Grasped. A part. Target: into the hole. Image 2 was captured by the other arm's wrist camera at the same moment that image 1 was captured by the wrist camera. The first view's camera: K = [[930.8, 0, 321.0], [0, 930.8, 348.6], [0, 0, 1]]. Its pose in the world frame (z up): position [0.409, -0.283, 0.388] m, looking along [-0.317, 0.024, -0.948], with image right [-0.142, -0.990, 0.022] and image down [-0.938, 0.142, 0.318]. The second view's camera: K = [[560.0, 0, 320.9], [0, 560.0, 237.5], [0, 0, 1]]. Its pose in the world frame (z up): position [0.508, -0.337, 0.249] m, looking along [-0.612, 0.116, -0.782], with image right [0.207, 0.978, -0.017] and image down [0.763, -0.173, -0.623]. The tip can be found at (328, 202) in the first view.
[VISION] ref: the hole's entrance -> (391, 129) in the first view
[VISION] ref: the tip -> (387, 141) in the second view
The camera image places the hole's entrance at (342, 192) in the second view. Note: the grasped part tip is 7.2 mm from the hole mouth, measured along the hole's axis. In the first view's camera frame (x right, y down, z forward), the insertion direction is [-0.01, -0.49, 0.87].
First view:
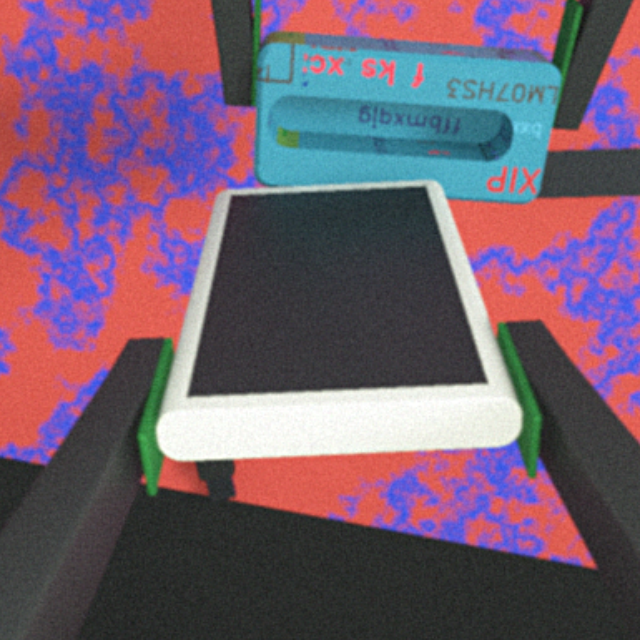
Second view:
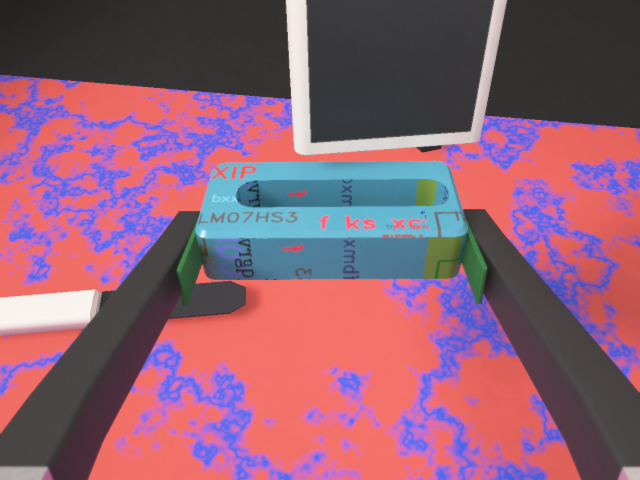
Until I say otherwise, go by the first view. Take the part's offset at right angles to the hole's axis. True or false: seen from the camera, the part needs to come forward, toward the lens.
True

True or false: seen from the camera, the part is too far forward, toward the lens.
False

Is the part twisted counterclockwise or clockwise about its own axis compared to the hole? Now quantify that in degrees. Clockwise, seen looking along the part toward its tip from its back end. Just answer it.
7° counterclockwise

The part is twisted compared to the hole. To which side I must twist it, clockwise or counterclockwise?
Clockwise

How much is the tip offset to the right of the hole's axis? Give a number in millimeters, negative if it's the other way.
-21.2

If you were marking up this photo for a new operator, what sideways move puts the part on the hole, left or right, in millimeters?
Right, 21.2 mm
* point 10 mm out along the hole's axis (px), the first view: (393, 139)
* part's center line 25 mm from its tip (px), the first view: (330, 234)
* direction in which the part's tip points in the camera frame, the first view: [-0.01, -0.49, 0.87]
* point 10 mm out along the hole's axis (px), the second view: (342, 168)
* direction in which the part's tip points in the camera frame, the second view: [0.02, 0.76, 0.65]
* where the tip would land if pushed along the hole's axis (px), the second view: (386, 158)
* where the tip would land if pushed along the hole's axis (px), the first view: (328, 193)
